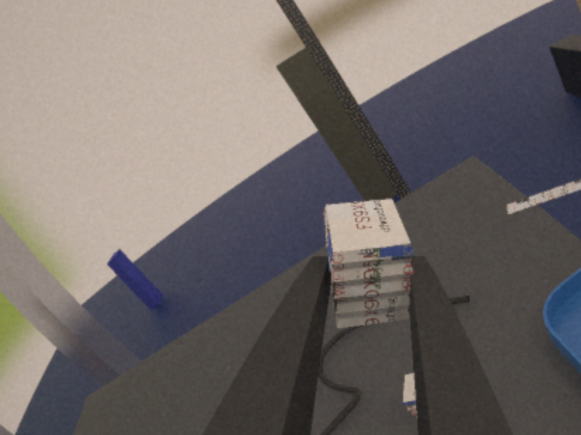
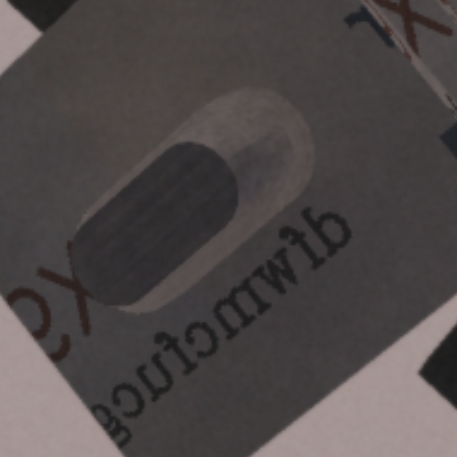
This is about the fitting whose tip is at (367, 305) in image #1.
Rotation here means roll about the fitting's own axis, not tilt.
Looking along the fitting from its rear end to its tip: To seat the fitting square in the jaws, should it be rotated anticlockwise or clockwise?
clockwise
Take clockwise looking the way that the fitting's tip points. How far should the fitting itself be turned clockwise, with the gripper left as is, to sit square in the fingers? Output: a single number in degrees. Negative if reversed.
11
